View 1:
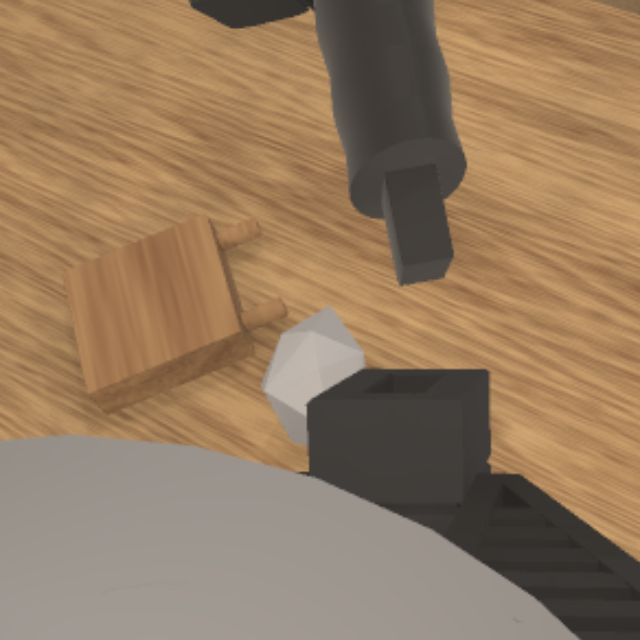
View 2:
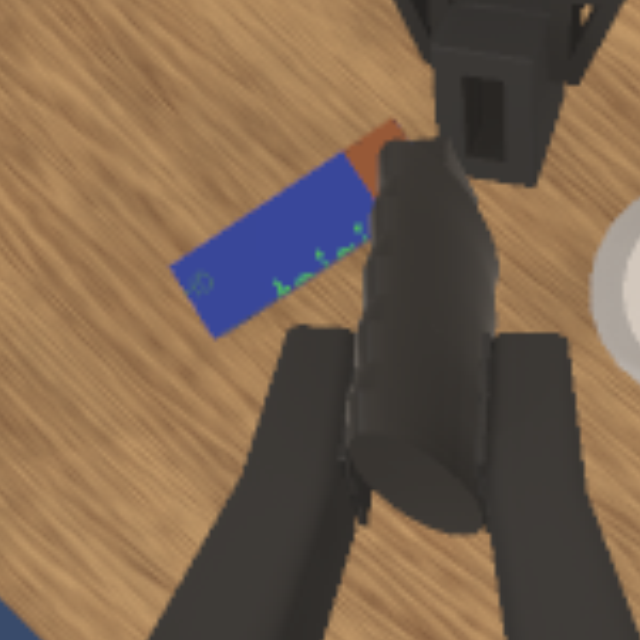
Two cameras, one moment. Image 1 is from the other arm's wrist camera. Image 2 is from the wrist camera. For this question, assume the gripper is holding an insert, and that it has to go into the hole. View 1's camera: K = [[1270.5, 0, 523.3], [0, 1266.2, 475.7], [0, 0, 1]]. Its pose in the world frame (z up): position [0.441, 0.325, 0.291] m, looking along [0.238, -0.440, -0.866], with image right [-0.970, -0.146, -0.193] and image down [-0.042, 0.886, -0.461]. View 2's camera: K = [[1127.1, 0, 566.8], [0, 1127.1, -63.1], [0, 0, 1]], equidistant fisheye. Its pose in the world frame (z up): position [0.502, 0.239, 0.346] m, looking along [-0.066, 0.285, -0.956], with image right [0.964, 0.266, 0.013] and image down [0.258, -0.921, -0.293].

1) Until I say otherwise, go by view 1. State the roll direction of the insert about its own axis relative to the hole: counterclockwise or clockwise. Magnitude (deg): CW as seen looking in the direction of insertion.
Counterclockwise, 13 deg
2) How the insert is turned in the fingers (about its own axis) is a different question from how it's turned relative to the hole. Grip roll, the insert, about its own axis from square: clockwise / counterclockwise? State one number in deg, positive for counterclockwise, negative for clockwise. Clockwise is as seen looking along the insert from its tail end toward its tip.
13
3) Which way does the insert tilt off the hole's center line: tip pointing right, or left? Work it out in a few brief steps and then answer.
Tip at (425, 272)
20 mm back along its center line: (386, 83)
If it were straight, that would be at (420, 73)
The difference has a component of 33.8 px left
At about 9.8 px/mm, that's 33.8 / 9.8 = 3.4 mm
Its tail end leans asin(3.4 / 20) = 10° that way, so its tip points right
=> Right
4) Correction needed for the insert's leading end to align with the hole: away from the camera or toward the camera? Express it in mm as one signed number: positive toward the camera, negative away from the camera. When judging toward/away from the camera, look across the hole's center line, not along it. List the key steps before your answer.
View 1: tip at (425, 272), hole at (405, 382)
View 2: tip at (446, 170), hole at (484, 121)
Let g be the gap along the axis, d the offset away from view 1's camera, and s the offset to the right in view 1
s ≈ 2.3 mm
In view 1 it looks 11.5 mm out along the axis: 0.99 g + 0.13 d = 11.5
In view 2 it looks 8.3 mm out along the axis: 0.7 g + 0.63 d + 0.32 s = 8.3
Solving: g = 11.8 mm, d = -1.1 mm
=> -1.1
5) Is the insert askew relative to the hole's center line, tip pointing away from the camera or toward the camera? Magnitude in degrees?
Toward, 10 deg
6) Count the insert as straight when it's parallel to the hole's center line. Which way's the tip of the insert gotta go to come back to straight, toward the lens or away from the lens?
Away
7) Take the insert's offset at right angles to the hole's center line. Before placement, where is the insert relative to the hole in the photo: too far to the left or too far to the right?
It's too far to the right.
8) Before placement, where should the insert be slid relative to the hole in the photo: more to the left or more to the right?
It should be slid more to the left.
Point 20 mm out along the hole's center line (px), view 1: (400, 191)
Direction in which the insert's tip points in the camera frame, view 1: [0.19, 0.98, 0.04]
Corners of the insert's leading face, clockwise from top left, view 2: (412, 140), (447, 135), (477, 197), (445, 201)
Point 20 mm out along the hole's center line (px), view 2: (446, 218)
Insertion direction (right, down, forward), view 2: [0.20, -0.53, 0.82]
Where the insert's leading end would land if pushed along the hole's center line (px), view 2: (468, 115)
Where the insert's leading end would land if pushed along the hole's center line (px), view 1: (427, 383)
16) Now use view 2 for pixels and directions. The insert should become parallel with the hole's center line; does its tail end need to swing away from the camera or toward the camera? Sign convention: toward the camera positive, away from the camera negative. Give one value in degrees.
5
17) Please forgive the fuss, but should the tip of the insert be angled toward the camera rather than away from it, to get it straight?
No
